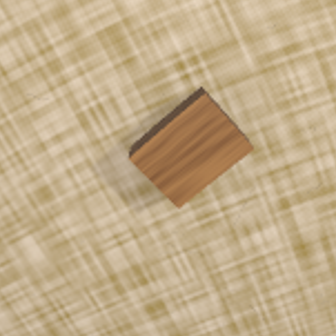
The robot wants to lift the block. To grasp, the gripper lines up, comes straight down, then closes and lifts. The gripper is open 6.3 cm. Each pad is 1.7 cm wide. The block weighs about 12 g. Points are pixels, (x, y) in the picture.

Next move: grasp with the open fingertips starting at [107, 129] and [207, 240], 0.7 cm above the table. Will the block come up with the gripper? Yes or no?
Yes
